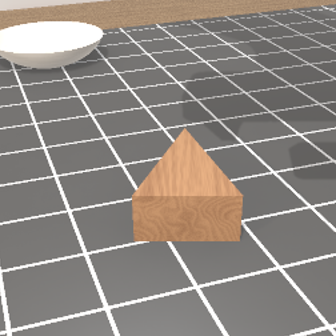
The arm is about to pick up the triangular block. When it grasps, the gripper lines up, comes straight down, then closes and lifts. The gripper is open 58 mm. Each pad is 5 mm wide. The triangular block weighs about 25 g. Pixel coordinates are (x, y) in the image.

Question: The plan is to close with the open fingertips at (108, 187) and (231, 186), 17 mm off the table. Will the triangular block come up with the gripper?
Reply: Yes.
